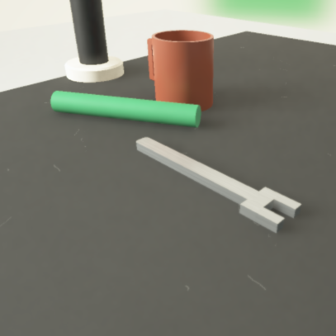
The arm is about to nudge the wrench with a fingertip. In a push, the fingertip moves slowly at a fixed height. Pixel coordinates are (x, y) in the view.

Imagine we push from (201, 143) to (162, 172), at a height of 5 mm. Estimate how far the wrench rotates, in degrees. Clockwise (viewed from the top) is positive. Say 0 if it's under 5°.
-25
